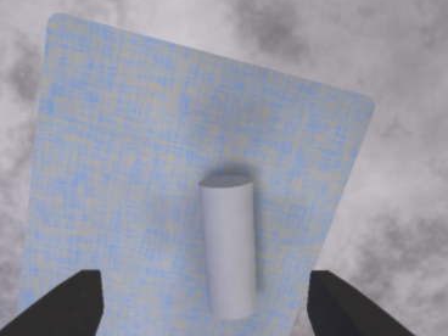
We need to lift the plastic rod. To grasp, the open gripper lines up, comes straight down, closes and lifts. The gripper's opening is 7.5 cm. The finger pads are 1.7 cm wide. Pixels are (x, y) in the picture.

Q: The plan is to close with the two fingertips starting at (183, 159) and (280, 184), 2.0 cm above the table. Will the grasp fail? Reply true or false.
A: true
